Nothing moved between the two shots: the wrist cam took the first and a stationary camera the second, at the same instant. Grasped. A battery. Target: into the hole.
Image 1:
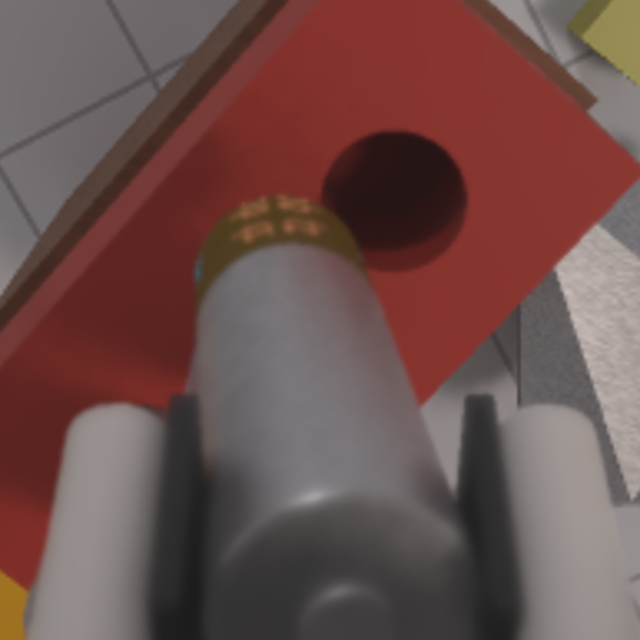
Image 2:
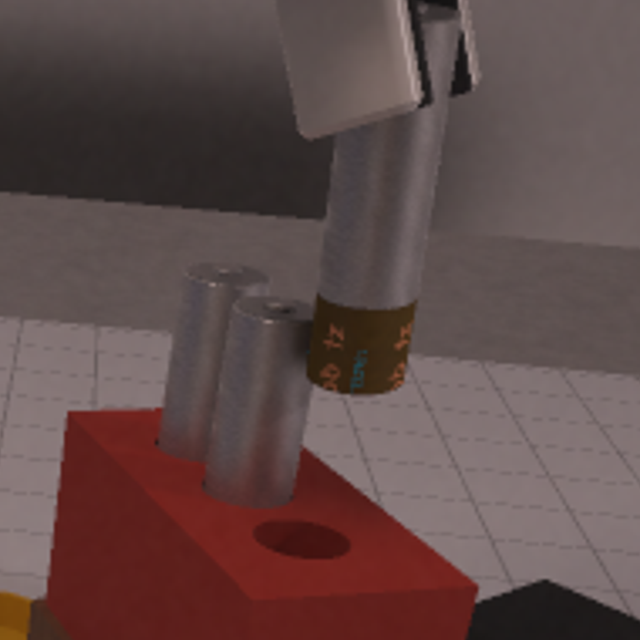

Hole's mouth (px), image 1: (393,202)
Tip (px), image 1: (279,274)
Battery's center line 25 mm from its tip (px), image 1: (297,367)
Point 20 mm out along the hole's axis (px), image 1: (403,247)
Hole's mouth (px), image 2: (301,539)
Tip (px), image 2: (354,378)
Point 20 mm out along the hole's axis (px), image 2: (321,440)
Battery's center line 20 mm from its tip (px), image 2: (369,275)
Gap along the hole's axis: 28.4 mm
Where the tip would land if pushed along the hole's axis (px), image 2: (326,517)
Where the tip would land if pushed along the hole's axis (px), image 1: (284,206)

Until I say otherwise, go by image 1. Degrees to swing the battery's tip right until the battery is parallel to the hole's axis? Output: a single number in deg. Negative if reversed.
5.1

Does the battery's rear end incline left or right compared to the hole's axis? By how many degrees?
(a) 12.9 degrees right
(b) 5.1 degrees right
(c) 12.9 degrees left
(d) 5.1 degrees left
b

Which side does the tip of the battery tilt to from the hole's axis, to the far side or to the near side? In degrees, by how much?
2.2 degrees to the near side

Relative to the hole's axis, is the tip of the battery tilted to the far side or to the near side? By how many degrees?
2.2 degrees to the near side

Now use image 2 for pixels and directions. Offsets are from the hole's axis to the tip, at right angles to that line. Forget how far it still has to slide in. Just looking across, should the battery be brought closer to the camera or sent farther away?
closer

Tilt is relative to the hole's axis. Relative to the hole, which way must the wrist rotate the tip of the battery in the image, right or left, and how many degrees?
Left, 3.4 degrees

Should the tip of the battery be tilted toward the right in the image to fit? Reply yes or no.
no
